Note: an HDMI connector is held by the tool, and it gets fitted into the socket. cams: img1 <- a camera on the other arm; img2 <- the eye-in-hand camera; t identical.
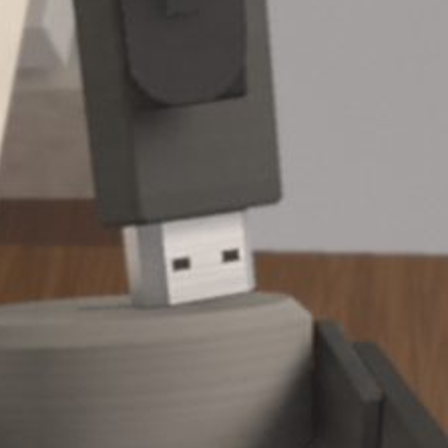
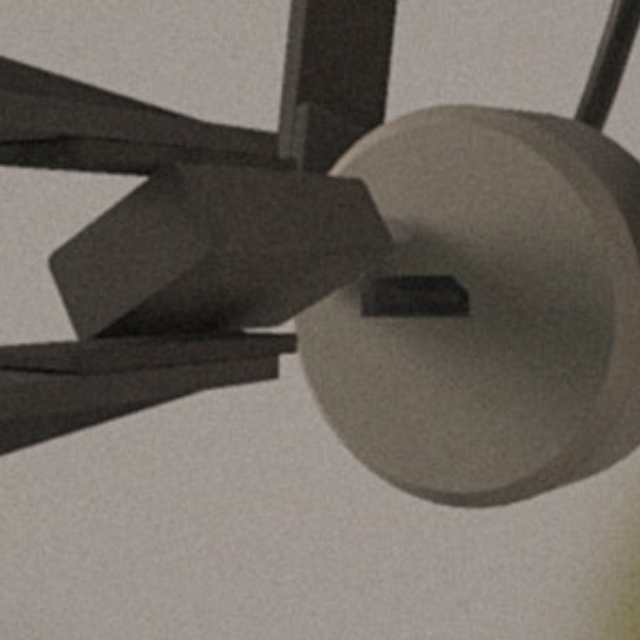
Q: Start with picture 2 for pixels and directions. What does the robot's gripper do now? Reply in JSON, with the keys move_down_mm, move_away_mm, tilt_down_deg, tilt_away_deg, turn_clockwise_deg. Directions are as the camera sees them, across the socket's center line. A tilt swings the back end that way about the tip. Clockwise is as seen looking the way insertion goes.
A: {"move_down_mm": 5.2, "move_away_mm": -6.1, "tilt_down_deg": 1, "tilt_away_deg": 4, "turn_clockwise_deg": 28}
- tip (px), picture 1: (198, 299)
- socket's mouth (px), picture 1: (138, 305)
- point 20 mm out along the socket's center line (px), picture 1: (130, 125)
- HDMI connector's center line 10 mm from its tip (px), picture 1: (189, 206)
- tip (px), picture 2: (361, 254)
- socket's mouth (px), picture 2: (412, 296)
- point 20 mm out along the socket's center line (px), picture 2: (305, 307)
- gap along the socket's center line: 1 mm
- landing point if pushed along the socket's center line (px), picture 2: (364, 254)
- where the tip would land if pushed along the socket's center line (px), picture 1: (198, 305)
